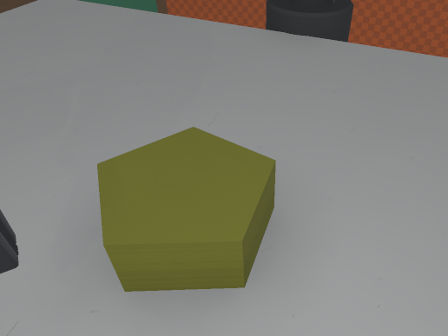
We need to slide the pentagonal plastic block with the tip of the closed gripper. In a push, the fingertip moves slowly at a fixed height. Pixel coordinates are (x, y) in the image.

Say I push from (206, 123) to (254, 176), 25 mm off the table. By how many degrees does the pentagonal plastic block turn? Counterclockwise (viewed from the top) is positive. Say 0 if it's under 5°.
-19
